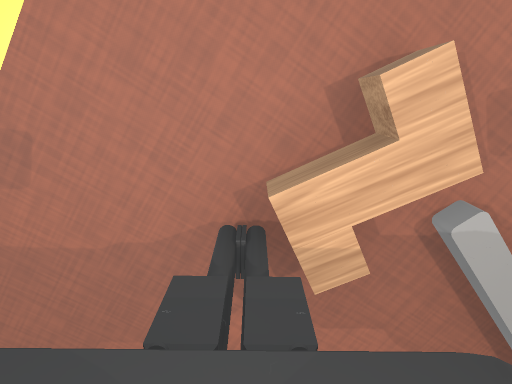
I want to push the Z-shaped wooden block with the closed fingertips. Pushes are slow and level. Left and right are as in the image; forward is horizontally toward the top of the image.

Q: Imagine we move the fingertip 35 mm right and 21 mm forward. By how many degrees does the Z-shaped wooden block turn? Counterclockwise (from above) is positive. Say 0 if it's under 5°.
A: 0
